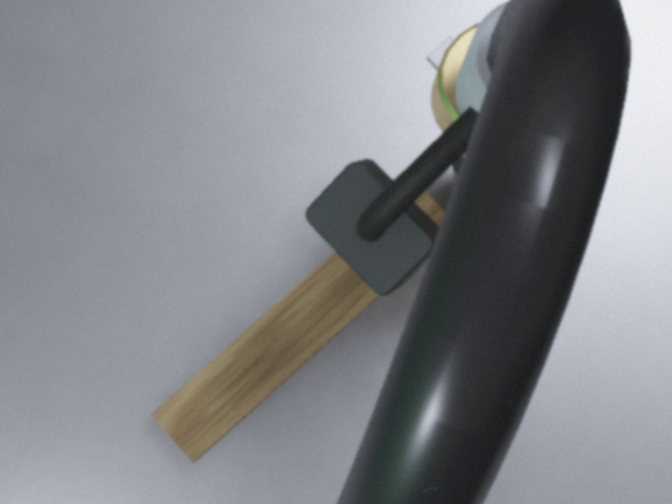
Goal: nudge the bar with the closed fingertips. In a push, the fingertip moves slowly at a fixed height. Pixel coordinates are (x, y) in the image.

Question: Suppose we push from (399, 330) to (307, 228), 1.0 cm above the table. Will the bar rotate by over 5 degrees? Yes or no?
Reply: Yes
